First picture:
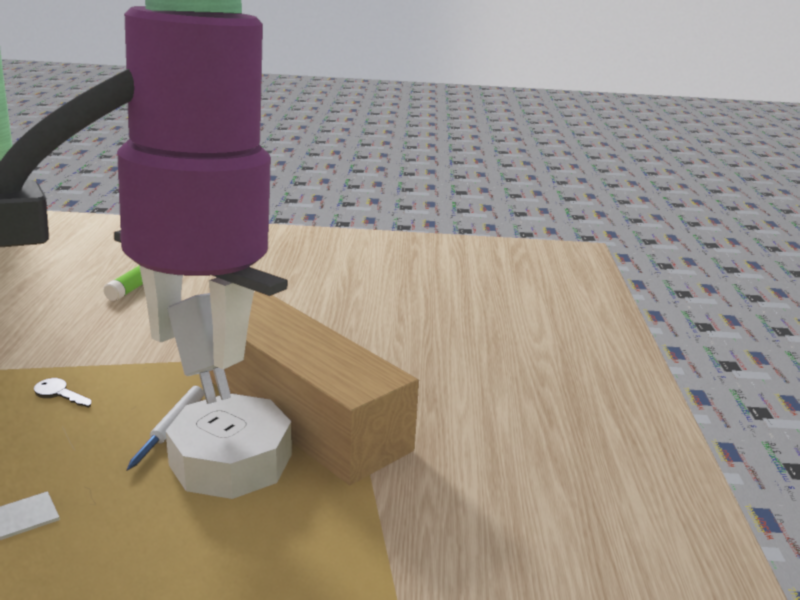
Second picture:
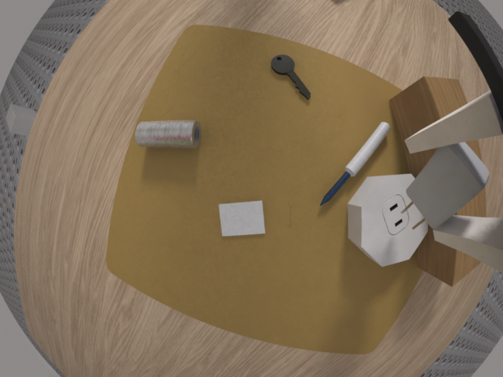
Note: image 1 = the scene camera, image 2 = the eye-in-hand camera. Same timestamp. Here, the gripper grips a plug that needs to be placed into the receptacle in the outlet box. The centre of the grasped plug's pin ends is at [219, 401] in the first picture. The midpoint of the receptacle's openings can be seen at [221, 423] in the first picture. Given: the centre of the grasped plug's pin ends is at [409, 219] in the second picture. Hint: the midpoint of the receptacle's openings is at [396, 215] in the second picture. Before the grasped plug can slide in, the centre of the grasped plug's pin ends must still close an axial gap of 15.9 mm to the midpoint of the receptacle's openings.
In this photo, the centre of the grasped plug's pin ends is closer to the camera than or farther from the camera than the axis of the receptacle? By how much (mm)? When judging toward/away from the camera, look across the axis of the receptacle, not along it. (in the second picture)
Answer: Closer, 0.6 mm

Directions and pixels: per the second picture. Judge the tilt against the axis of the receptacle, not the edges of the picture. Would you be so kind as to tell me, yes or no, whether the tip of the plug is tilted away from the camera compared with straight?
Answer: Yes

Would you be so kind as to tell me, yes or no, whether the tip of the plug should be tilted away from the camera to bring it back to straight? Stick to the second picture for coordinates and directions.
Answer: No

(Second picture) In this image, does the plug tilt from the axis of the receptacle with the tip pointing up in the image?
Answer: No

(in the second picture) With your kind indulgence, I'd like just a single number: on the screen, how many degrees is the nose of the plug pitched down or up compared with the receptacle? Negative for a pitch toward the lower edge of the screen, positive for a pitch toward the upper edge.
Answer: -33°
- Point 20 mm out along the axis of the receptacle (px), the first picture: [219, 394]
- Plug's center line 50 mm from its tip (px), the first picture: [196, 317]
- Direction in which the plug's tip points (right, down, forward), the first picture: [0.27, 0.96, -0.07]
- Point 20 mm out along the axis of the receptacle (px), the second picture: [413, 219]
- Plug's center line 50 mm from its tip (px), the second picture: [457, 170]
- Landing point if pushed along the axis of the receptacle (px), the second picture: [395, 215]
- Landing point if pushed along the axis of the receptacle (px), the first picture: [220, 424]

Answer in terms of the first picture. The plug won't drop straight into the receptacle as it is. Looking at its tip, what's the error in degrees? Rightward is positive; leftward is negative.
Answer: +11°

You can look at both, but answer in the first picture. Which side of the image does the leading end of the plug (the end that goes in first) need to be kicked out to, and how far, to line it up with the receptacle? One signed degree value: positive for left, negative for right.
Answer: 11°
